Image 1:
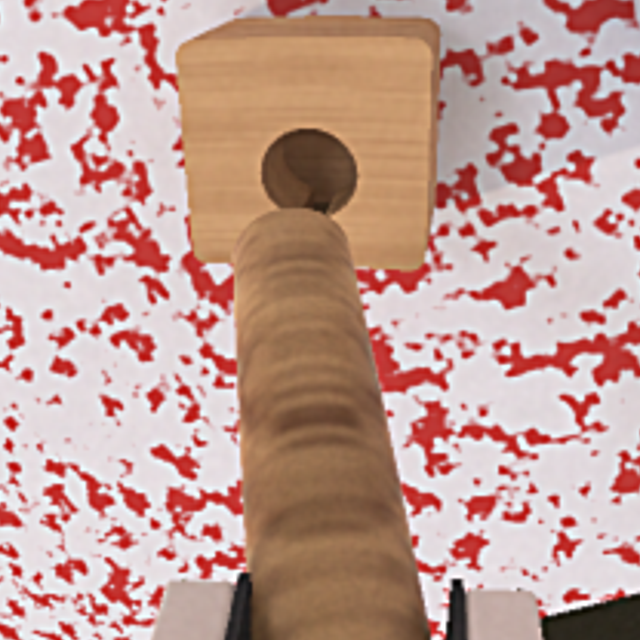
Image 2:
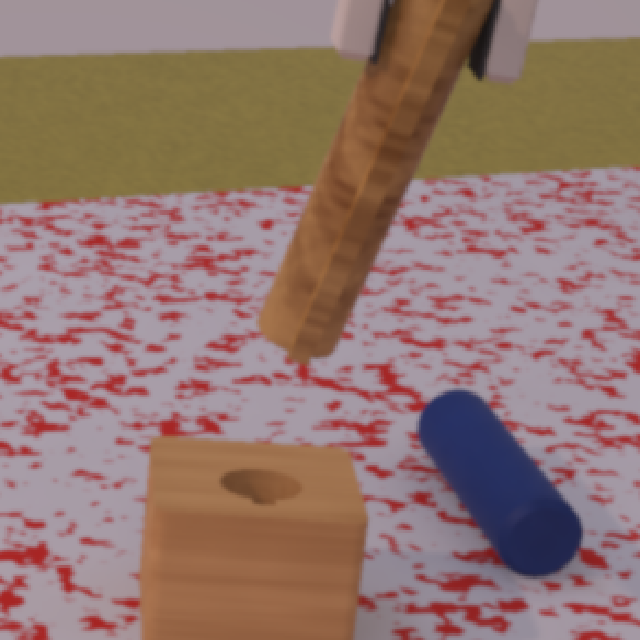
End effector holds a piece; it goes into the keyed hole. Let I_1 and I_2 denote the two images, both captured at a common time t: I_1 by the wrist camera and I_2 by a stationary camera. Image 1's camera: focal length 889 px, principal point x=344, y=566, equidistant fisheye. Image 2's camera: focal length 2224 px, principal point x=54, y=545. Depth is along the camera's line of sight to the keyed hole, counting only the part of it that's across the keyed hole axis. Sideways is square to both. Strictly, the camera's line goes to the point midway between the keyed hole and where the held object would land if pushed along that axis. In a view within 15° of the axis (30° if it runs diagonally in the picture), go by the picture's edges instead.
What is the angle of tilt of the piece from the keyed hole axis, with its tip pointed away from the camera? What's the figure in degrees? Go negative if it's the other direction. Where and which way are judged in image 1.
-3

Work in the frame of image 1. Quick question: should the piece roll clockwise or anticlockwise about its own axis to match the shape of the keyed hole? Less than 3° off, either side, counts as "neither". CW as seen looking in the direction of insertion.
neither

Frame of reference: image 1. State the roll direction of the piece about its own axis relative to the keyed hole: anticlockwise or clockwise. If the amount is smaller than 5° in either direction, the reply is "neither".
neither

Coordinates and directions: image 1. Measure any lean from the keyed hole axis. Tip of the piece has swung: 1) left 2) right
1

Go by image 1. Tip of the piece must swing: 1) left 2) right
2
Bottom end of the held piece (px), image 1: x=291, y=257
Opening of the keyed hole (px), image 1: x=308, y=174
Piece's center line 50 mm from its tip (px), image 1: x=321, y=494
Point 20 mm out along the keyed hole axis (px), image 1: x=288, y=206
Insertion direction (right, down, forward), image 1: [0.14, -0.66, 0.74]
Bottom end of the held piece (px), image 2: x=296, y=334
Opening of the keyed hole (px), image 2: x=261, y=484
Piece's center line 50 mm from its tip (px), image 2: x=383, y=135
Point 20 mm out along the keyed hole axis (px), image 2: x=269, y=401
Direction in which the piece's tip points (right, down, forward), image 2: [-0.30, 0.77, 0.56]
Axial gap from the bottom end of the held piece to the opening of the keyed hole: 37 mm
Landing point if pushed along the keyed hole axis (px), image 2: x=279, y=490
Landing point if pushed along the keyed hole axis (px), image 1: x=329, y=188
